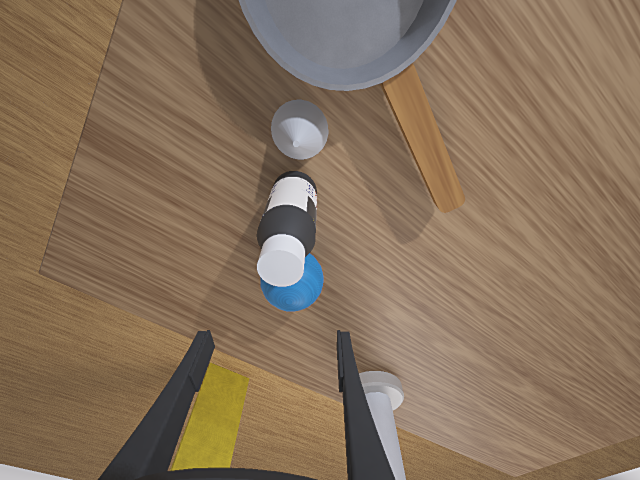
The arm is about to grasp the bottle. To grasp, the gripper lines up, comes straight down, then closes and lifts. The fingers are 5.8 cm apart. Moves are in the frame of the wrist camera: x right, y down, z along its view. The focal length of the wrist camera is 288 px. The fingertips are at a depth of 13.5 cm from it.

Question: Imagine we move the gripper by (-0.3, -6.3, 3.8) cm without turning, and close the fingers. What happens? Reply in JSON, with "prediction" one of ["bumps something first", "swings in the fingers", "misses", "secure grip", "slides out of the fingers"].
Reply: {"prediction": "misses"}
